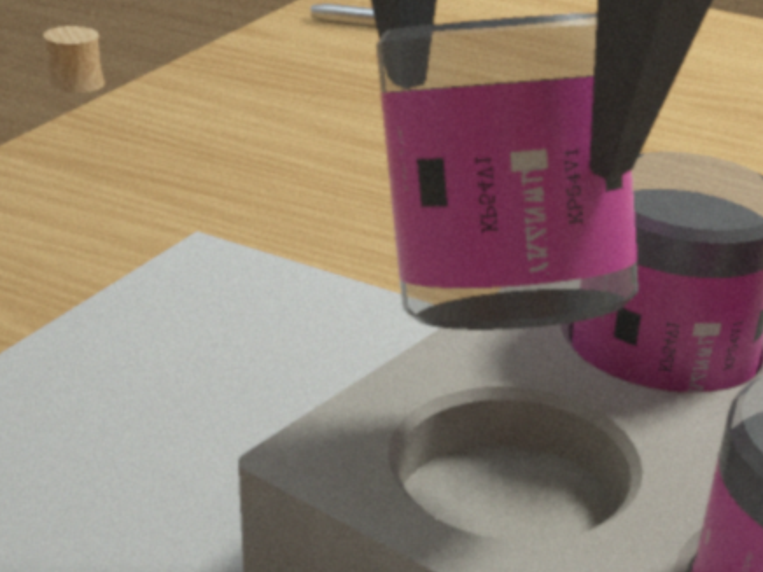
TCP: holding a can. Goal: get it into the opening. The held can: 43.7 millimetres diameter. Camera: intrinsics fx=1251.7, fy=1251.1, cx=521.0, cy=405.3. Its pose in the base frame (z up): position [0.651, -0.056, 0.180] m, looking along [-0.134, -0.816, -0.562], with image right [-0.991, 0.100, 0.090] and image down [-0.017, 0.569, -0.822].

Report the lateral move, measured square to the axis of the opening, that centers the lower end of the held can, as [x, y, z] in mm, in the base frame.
[-1.5, 4.4, 0.0]

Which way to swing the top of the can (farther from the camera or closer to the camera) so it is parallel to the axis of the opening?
Closer

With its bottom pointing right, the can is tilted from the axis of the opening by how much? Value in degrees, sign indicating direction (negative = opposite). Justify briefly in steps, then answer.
Bottom at (520, 307)
50 mm back along its center line: (499, 28)
If it were straight, that would be at (548, 43)
The difference has a component of 52.6 px left
At about 5.89 px/mm, that's 52.6 / 5.89 = 8.9 mm
Its top leans asin(8.9 / 50) = 10° that way, so its bottom points right
Answer: 10

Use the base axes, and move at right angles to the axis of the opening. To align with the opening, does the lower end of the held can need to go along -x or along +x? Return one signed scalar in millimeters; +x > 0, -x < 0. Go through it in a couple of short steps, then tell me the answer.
Move right ≈ 2.2 mm, along [-0.99, 0.16, 0.00]
Move farther from the camera ≈ -4.1 mm, along [-0.16, -0.99, 0.00]
x: 2.2 × -0.99 + -4.1 × -0.16 = -1.5 mm
Answer: -1.5

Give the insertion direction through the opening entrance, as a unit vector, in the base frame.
[0.00, 0.00, -1.00]

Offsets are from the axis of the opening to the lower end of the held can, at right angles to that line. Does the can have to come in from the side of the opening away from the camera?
Yes

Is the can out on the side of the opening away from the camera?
Yes

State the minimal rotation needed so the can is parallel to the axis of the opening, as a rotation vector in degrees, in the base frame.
[-20, -7, 0]

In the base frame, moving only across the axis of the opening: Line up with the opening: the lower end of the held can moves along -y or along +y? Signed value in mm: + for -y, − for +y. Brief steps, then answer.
Move right ≈ 2.2 mm, along [-0.99, 0.16, 0.00]
Move farther from the camera ≈ -4.1 mm, along [-0.16, -0.99, 0.00]
y: 2.2 × 0.16 + -4.1 × -0.99 = 4.4 mm
Answer: -4.4

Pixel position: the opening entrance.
(516, 457)

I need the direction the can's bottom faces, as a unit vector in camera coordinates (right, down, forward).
[0.08, 0.96, 0.26]

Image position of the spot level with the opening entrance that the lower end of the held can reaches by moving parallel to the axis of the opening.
(506, 443)
